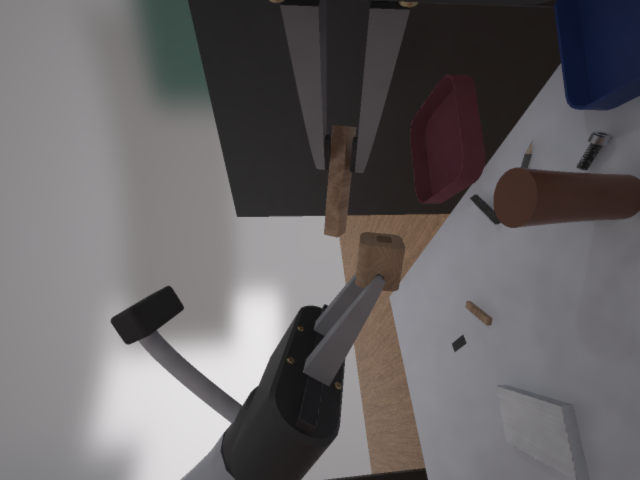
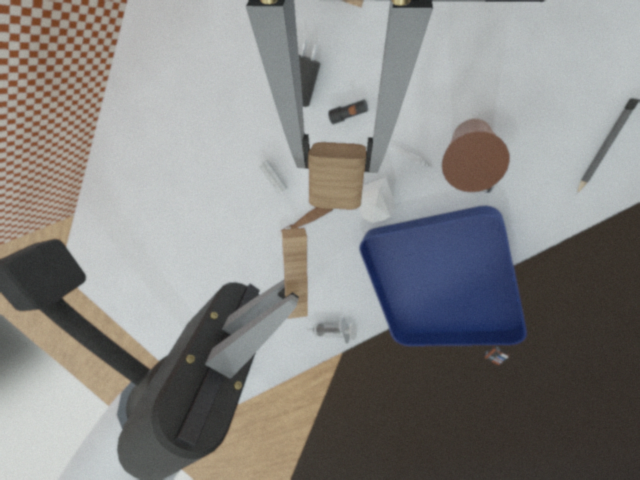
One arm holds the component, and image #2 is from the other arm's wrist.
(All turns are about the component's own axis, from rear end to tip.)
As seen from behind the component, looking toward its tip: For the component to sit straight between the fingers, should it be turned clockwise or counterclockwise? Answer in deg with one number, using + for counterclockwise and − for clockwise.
+19

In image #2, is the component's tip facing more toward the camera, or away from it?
Toward

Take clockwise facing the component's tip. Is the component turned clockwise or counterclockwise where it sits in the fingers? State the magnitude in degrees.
Counterclockwise, 19°
